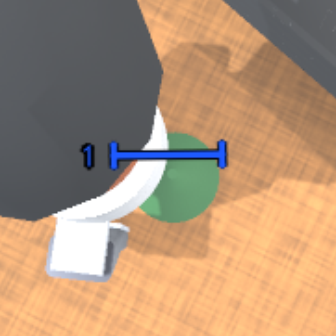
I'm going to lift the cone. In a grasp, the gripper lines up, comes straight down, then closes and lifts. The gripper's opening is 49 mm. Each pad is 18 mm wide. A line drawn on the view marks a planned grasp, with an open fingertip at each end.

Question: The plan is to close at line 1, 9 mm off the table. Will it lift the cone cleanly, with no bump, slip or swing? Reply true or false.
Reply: false
